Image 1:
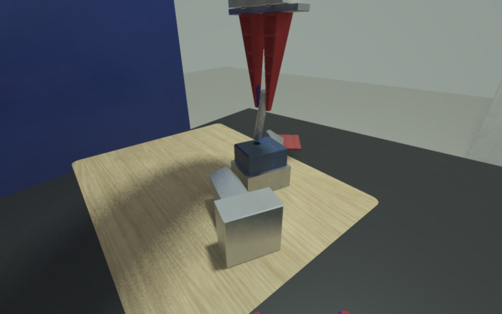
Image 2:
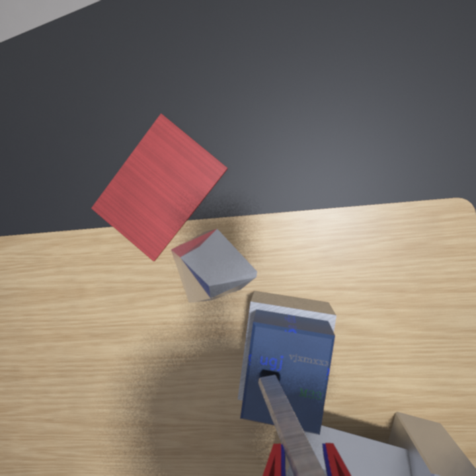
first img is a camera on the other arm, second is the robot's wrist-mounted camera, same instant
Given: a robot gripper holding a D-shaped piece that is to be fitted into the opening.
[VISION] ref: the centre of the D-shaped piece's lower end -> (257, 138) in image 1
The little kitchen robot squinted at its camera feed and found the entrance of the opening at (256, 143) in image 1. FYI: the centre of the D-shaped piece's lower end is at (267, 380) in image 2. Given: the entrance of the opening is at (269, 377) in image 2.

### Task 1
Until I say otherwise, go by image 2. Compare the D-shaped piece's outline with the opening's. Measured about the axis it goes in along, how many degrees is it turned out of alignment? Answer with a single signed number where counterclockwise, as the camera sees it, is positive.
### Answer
+13 degrees
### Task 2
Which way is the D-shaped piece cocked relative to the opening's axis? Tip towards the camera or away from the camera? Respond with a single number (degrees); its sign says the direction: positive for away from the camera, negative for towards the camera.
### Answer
-1
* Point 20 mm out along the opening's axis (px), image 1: (257, 128)
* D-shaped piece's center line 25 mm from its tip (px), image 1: (260, 122)
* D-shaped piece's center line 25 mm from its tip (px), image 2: (281, 411)
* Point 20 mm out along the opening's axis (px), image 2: (268, 397)
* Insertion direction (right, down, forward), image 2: [0.13, -0.06, 0.99]
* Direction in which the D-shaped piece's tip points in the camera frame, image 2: [-0.14, -0.10, 0.98]
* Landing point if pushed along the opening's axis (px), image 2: (268, 375)
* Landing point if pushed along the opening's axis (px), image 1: (257, 142)
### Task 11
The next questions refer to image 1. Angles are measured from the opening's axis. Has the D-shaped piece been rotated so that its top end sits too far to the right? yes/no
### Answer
yes
